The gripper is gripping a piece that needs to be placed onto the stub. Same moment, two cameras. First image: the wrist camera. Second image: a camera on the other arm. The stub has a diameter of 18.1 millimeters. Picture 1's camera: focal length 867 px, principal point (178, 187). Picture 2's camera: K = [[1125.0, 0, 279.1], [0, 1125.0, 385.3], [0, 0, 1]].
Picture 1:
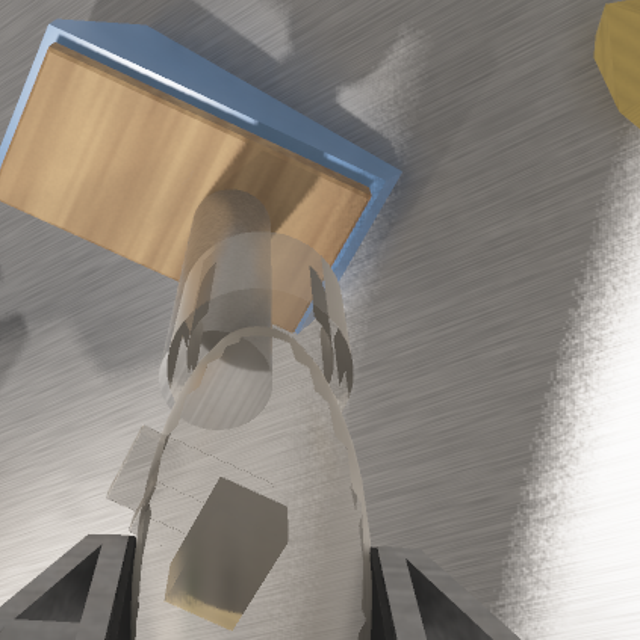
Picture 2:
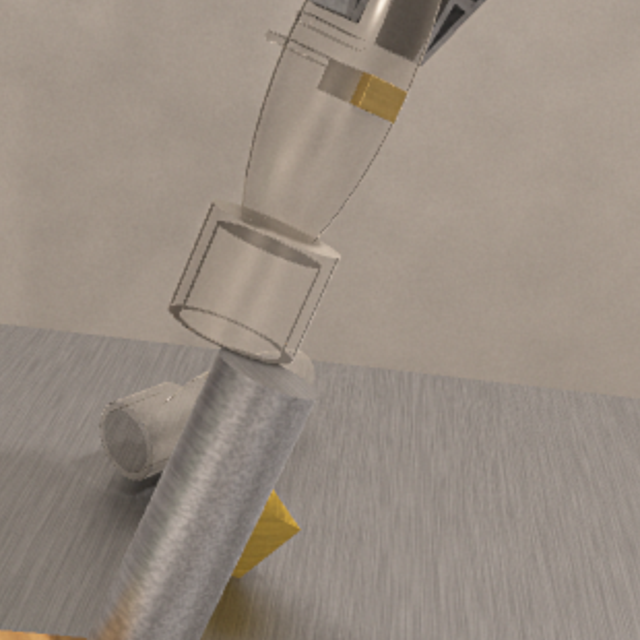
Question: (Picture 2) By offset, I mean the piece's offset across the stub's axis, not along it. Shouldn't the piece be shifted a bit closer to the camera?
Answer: Yes
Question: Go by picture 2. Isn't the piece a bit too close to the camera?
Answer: No
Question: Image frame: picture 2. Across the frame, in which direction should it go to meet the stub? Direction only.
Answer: right
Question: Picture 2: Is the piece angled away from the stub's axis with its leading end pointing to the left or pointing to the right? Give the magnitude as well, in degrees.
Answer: Right, 1°
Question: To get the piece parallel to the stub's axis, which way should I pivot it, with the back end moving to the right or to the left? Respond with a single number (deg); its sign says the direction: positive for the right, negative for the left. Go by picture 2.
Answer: 1
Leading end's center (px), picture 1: (261, 304)
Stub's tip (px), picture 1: (215, 381)
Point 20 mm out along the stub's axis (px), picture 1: (207, 459)
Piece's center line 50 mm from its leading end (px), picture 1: (252, 528)
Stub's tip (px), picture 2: (268, 373)
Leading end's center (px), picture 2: (230, 334)
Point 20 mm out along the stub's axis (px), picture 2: (320, 263)
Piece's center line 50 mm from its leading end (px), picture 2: (348, 63)
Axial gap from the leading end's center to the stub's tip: 0 mm
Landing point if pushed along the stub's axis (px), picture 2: (229, 336)
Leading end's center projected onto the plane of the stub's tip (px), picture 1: (261, 303)
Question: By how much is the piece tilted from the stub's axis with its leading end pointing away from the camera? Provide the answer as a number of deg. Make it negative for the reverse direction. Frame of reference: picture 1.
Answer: 1
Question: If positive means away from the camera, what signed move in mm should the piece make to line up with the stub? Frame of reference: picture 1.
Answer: +14 mm
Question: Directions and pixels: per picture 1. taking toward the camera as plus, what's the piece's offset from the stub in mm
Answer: +14 mm
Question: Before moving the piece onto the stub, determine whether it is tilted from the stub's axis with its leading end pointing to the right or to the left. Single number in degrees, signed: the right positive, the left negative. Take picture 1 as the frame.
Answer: 1
